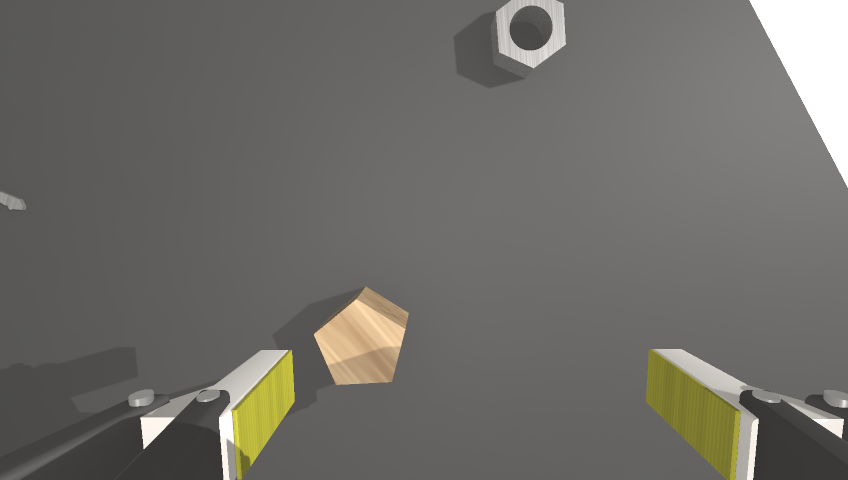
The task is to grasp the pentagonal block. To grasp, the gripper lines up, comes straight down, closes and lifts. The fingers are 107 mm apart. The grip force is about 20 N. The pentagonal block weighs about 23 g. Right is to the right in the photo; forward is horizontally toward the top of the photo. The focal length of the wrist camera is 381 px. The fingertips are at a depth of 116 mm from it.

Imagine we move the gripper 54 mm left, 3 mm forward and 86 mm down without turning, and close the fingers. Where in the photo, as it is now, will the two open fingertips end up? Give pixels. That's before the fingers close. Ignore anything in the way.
(251, 293) and (452, 292)

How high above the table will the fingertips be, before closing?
15 mm

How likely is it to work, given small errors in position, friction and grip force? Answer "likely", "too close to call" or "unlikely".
unlikely

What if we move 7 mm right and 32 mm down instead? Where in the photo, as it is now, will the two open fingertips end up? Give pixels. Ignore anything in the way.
(339, 337) and (618, 337)
